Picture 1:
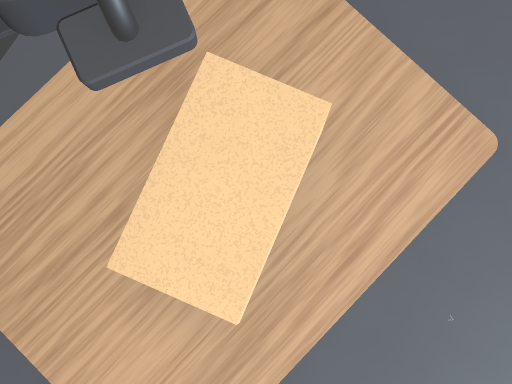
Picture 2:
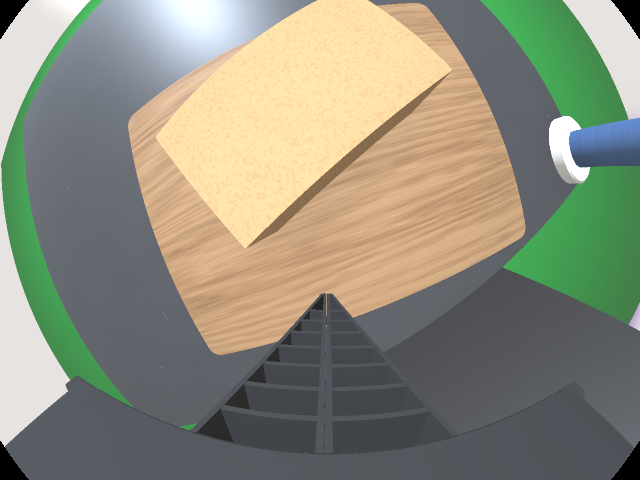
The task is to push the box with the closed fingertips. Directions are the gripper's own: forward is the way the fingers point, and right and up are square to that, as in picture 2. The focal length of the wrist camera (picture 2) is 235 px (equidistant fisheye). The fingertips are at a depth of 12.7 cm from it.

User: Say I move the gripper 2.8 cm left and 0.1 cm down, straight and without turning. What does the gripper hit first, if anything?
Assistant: Nothing
